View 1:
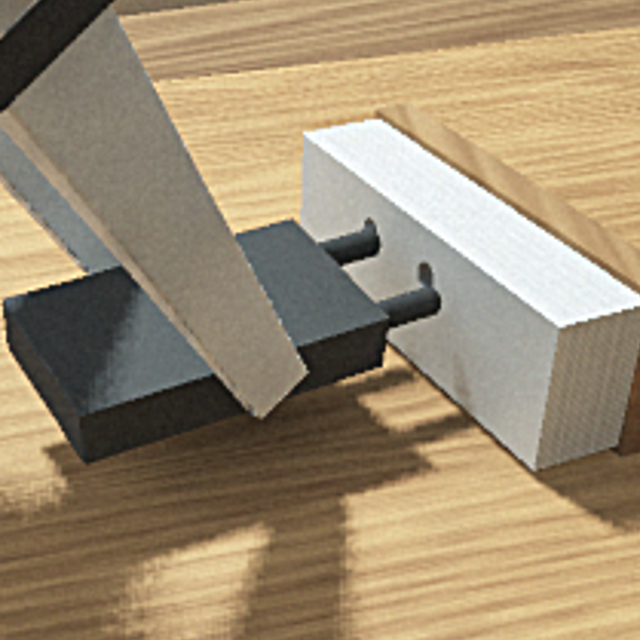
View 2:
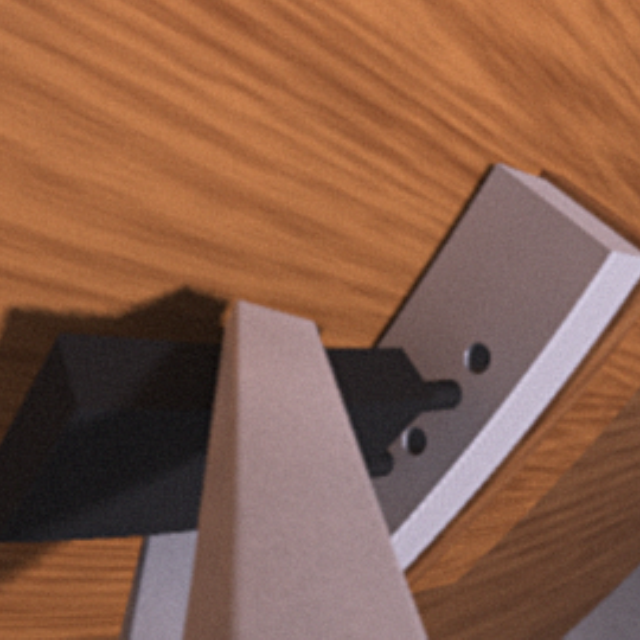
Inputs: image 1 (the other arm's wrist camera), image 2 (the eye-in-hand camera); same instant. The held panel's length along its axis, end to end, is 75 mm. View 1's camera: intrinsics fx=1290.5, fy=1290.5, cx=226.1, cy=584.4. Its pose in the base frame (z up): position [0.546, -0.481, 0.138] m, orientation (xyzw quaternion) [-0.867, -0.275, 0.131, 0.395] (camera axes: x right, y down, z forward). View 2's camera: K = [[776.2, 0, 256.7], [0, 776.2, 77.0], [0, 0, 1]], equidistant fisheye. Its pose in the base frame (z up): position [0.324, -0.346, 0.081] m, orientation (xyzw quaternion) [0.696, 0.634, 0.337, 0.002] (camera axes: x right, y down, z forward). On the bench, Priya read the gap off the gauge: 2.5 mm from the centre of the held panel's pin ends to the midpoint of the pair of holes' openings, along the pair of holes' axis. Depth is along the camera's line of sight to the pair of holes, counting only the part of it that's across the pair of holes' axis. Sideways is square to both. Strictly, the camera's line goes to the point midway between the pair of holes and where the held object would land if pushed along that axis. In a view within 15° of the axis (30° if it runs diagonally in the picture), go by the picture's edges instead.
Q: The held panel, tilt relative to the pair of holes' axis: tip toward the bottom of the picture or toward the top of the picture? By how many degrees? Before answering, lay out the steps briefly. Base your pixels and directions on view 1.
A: Tip at (404, 269)
50 mm back along its center line: (171, 340)
If it were straight, that would be at (164, 326)
The difference has a component of 15.1 px toward the bottom of the picture
At about 5.67 px/mm, that's 15.1 / 5.67 = 2.7 mm
Its back end leans asin(2.7 / 50) = 3° that way, so its tip points toward the top of the picture
Answer: 3 degrees up

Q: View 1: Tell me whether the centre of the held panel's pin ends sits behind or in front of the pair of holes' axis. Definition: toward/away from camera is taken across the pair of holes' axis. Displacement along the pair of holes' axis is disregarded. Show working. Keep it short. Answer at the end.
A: View 1: tip at (404, 269), pair of holes at (397, 253)
View 2: tip at (417, 429), pair of holes at (445, 401)
Let g be the gap along the axis, d the offset away from view 1's camera, and s the offset downward in view 1
s ≈ 3.2 mm
In view 1 it looks -0.7 mm out along the axis: 0.87 g + 0.49 d = -0.7
In view 2 it looks 5.0 mm across the axis (down is positive): -0.97 d - 0.26 s = 5.0
Solving: g = 2.6 mm, d = -6.0 mm
Answer: In front

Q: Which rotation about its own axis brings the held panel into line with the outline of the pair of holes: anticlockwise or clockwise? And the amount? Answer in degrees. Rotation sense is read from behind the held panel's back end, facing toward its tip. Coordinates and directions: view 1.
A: 8 degrees anticlockwise

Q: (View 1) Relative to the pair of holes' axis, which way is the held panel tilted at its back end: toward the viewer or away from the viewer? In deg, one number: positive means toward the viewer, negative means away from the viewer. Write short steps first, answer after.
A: Tip at (404, 269)
50 mm back along its center line: (171, 340)
If it were straight, that would be at (164, 326)
The difference has a component of 2.7 px toward the viewer
At about 1.78 px/mm, that's 2.7 / 1.78 = 1.5 mm
Its back end leans asin(1.5 / 50) = 2° that way, so its tip points away from the viewer
Answer: 2

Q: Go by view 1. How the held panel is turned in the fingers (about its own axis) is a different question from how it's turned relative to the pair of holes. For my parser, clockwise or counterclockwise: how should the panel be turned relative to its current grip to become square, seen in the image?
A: counterclockwise
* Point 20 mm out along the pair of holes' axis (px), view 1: (307, 274)
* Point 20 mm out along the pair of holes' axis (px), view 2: (375, 405)
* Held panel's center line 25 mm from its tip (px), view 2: (317, 440)
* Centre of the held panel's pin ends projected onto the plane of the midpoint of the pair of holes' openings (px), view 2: (426, 428)
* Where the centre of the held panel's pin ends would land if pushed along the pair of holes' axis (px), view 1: (415, 267)

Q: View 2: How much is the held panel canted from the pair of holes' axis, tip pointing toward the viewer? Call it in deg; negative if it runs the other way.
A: 3

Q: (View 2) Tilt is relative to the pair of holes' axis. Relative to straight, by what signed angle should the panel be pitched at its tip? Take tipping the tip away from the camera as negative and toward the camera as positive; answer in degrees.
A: -3°
